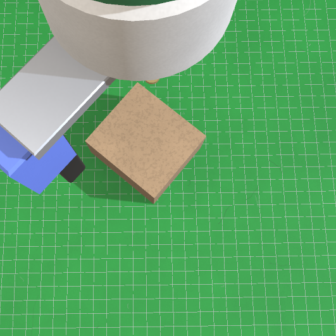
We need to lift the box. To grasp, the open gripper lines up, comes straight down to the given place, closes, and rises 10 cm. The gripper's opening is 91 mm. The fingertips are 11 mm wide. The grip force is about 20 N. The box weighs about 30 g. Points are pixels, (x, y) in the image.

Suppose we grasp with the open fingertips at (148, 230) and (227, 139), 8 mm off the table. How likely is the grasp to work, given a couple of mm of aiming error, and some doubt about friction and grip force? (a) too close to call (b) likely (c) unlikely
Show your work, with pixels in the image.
Way in: clear.
Between the pads: nothing. They close 5 mm to the side of it.
Answer: c
